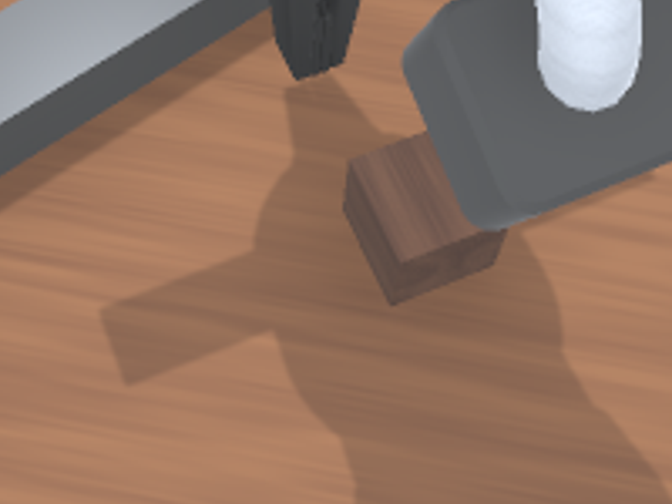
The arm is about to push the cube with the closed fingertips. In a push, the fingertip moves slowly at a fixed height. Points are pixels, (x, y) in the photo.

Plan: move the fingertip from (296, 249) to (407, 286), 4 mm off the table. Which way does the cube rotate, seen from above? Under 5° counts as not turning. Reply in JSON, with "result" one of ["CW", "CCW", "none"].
{"result": "CCW"}
